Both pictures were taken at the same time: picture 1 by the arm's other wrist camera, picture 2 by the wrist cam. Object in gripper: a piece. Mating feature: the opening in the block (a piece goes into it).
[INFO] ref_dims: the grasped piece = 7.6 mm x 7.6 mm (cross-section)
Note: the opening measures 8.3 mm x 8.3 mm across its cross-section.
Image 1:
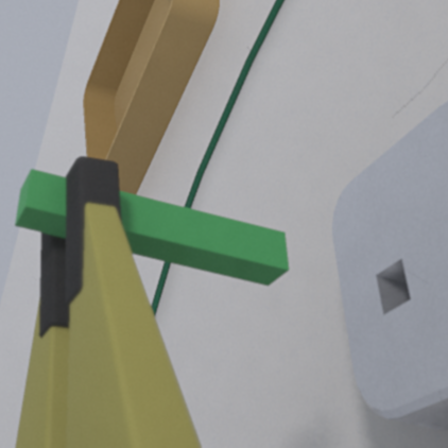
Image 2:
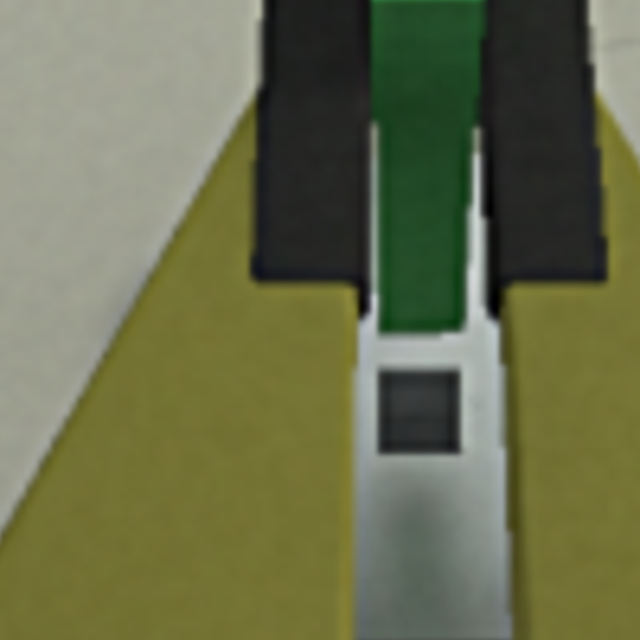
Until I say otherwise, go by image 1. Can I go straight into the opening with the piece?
Yes. It's lined up and straight, so guide it straight in.

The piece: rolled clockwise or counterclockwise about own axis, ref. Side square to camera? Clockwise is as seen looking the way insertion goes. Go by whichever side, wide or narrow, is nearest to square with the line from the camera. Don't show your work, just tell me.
counterclockwise
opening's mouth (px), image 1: [392, 286]
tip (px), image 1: [276, 259]
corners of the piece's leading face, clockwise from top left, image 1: [265, 249], [285, 232], [289, 270], [268, 286]
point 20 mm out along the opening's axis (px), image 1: [299, 264]
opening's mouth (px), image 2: [418, 410]
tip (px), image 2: [420, 292]
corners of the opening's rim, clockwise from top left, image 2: [376, 369], [459, 369], [462, 453], [376, 453]
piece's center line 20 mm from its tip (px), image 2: [422, 176]
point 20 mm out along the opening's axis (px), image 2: [419, 316]
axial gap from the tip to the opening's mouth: 24.8 mm
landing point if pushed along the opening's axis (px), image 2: [419, 411]
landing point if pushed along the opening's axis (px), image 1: [392, 287]
